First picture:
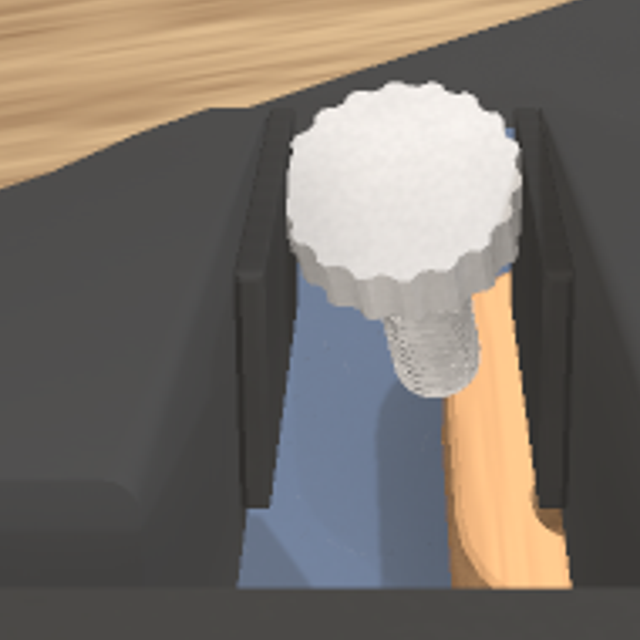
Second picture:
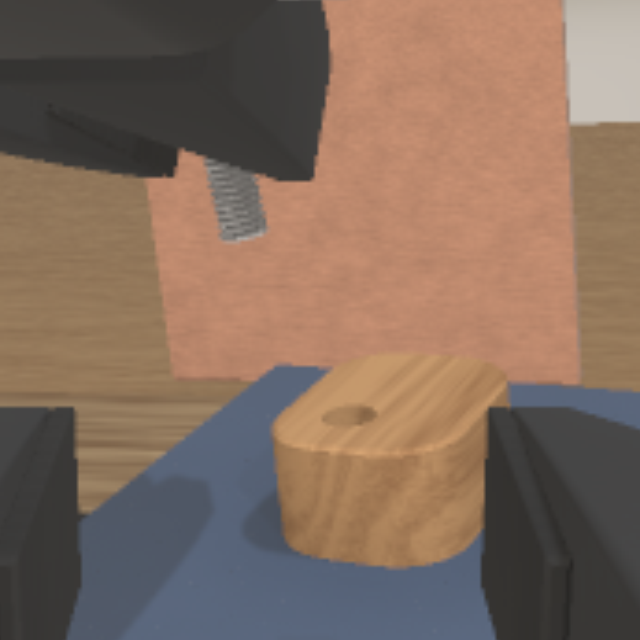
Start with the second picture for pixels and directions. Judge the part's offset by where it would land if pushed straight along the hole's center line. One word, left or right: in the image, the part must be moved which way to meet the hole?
right
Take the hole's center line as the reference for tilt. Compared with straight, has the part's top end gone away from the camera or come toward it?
Away
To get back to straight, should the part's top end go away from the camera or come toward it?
Toward
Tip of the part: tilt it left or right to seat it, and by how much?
Left by 6°
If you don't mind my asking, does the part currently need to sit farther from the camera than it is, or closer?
closer
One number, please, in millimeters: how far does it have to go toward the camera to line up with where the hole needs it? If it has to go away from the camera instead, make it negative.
+5.9 mm
